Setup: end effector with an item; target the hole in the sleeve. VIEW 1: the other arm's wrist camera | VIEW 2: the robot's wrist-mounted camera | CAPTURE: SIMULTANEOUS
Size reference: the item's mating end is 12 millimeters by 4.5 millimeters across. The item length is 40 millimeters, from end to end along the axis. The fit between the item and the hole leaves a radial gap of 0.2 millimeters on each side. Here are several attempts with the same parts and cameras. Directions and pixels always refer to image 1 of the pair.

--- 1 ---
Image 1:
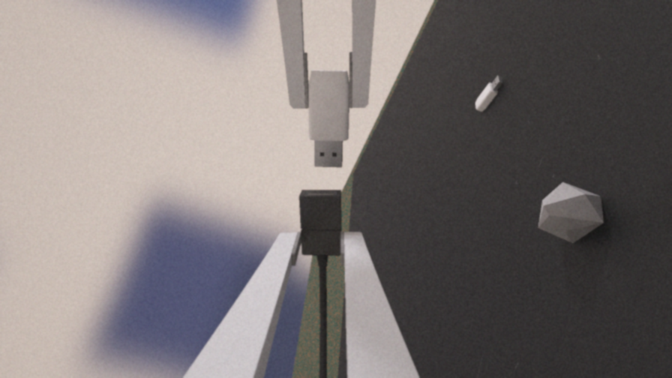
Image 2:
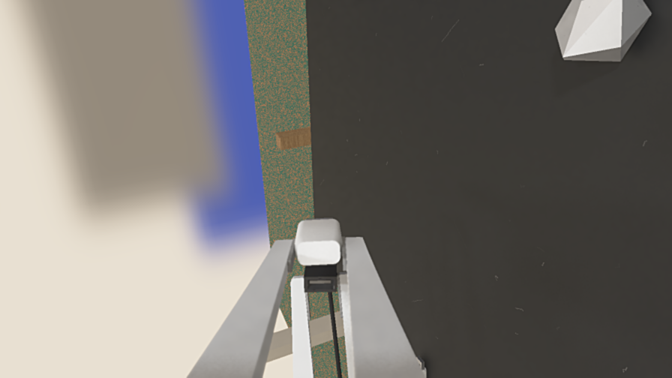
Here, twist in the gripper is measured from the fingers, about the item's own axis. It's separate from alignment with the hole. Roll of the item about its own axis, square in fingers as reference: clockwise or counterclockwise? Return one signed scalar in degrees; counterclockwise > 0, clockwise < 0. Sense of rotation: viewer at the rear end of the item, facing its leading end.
0.0

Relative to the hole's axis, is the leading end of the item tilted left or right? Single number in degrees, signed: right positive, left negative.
-2.0

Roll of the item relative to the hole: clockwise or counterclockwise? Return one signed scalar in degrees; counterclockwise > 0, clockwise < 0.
+1.0

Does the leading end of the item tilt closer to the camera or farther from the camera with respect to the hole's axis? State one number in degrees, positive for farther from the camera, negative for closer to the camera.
-2.2

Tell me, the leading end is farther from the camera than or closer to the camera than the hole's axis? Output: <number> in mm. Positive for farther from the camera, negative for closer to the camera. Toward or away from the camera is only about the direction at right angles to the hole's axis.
+29.6

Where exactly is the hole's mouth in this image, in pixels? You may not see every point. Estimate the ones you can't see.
(320, 193)

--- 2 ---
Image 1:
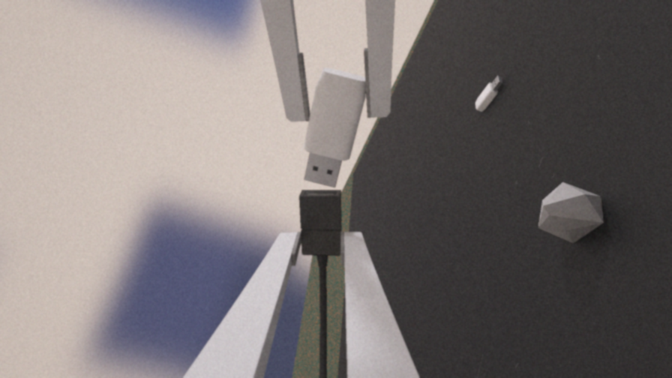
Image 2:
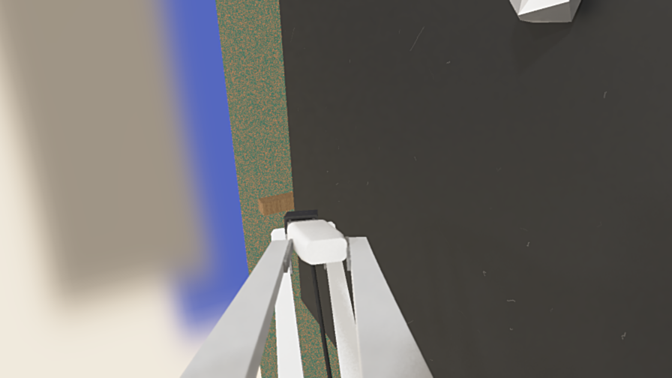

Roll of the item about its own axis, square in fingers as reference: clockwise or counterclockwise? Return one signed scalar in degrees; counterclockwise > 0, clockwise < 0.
-0.8

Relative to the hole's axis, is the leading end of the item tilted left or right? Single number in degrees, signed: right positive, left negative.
-13.4

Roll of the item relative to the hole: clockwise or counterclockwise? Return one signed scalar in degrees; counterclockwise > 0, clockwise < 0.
-1.2

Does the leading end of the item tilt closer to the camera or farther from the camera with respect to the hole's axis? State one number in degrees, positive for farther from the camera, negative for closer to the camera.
+8.1

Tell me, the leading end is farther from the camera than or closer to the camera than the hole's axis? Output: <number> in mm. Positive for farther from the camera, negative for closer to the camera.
0.0

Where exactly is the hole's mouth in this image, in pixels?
(320, 193)

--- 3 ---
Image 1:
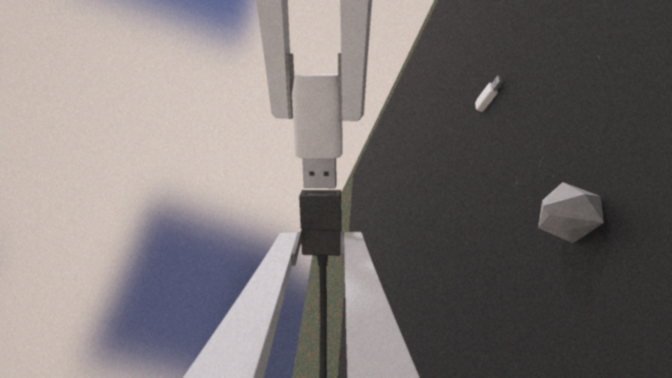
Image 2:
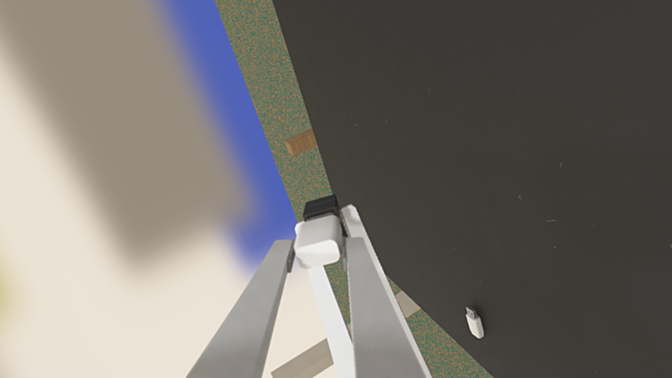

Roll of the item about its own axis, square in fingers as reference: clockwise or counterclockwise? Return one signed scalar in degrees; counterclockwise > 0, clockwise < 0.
+13.3

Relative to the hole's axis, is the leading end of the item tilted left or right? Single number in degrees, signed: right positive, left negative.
0.0

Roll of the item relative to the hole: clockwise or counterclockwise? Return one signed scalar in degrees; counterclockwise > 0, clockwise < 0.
-0.7

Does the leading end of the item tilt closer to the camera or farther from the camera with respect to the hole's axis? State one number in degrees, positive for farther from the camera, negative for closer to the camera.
0.0

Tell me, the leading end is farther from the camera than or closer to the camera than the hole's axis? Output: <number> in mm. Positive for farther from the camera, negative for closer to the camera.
-0.1

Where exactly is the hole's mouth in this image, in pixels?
(320, 193)

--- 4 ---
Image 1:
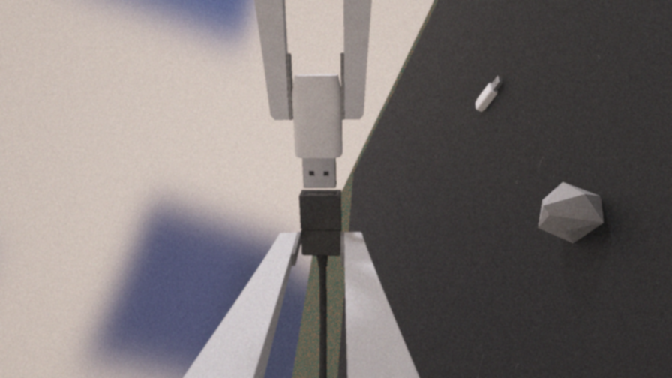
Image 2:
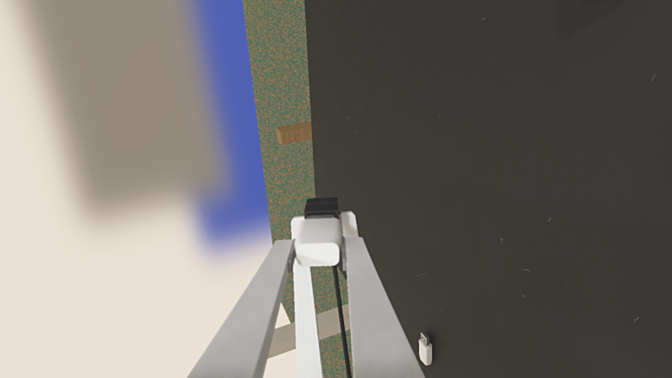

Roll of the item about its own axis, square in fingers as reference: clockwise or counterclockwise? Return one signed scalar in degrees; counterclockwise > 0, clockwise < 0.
0.0

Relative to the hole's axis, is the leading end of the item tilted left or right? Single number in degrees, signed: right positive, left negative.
0.0

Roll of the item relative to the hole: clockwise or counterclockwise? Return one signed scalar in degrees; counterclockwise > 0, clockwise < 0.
0.0

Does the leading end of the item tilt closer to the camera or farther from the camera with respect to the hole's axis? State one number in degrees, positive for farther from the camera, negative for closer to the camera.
0.0

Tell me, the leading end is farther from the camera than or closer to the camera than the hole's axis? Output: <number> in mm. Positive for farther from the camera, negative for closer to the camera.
0.0

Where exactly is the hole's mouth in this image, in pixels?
(320, 193)

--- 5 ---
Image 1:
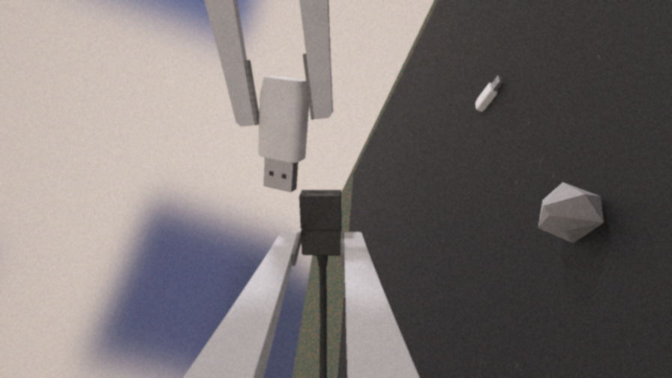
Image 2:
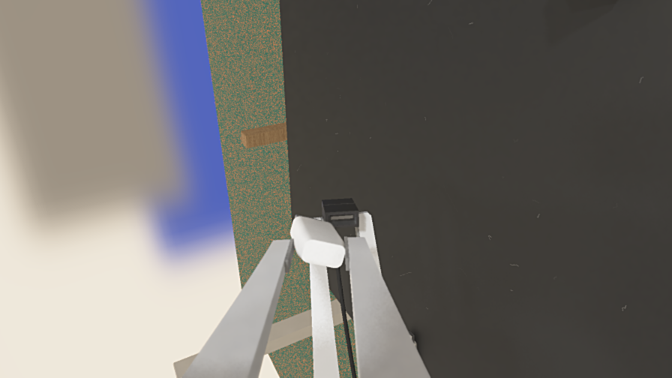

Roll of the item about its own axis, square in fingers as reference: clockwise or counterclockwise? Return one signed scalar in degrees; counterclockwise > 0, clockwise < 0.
-18.1

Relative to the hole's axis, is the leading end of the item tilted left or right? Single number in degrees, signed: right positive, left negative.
-6.3

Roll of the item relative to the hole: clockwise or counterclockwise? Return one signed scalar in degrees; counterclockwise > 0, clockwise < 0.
-18.1

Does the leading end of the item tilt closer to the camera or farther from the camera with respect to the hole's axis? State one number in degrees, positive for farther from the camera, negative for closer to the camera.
+0.8

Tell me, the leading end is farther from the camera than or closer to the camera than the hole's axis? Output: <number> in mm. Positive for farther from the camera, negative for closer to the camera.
+3.1

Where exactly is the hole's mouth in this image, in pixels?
(320, 193)

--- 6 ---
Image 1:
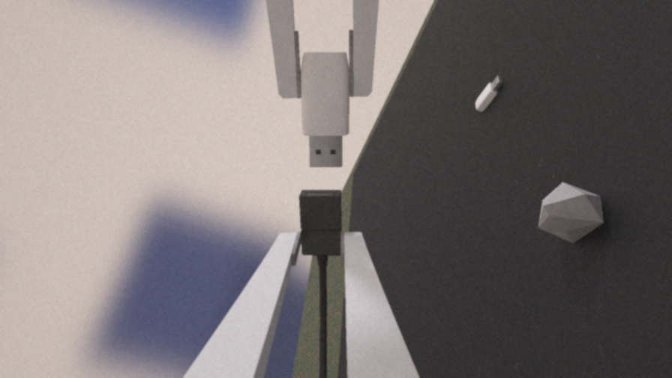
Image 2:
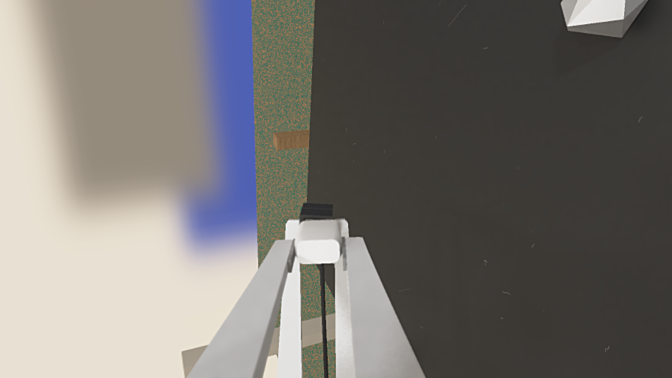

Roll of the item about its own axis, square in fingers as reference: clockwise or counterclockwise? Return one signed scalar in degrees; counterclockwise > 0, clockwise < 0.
-0.2

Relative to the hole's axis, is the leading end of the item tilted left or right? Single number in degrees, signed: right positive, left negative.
-1.1

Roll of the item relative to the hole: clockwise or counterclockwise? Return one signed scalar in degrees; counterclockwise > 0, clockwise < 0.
+5.2

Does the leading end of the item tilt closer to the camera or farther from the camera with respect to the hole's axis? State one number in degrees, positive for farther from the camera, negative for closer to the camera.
-2.6

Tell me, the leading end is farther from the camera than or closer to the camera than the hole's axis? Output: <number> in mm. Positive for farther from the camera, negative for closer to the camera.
+2.1

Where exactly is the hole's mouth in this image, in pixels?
(320, 193)
